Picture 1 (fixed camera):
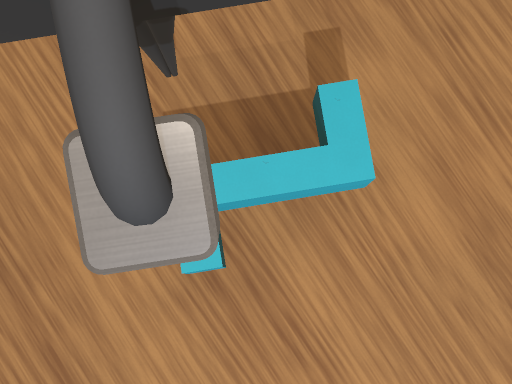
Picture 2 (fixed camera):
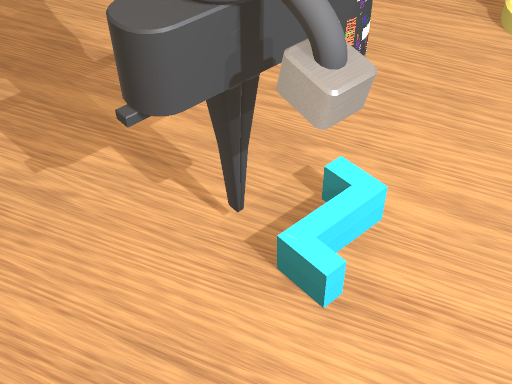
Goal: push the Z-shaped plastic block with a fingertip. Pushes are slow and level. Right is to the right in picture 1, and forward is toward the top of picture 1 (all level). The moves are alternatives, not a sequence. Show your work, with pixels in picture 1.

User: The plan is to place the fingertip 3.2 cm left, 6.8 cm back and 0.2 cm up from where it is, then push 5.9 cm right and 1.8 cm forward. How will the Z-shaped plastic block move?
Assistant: Center of mass: (270, 179)
Path: (86, 236) to (239, 190)
Looking along the push, its line passes 0.1 cm right of the center of mass.
That leaves almost no lever to turn it.
Answer: It slides along with almost no turn.

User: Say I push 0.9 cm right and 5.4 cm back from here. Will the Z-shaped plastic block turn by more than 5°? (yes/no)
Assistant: Center of mass: (270, 179)
Path: (170, 65) to (191, 201)
Looking along the push, its line passes 3.2 cm right of the center of mass.
Pushing on the right turns it counterclockwise.
Answer: yes

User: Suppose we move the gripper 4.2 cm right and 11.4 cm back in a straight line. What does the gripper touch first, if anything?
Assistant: Path of the gripper's tip: (170, 65) to (275, 355)
Height above the table: 1.3 cm to 1.3 cm
After 4.0 cm, a finger hits the Z-shaped plastic block at (209, 165).
Answer: The Z-shaped plastic block

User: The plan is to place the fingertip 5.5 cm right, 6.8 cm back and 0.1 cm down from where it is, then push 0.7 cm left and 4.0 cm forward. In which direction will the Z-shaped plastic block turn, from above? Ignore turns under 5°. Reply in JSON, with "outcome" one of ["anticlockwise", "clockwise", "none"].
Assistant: Center of mass: (270, 179)
Path: (309, 235) to (291, 135)
Looking along the push, its line passes 1.1 cm right of the center of mass.
Pushing on the right turns it counterclockwise.
Answer: {"outcome": "anticlockwise"}

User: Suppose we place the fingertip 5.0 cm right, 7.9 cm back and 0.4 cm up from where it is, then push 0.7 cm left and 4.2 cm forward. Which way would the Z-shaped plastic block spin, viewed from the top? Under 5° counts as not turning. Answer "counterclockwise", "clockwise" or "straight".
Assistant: Center of mass: (270, 179)
Path: (298, 263) to (279, 155)
Looking along the push, its line passes 0.5 cm right of the center of mass.
Pushing on the right turns it counterclockwise.
Answer: counterclockwise
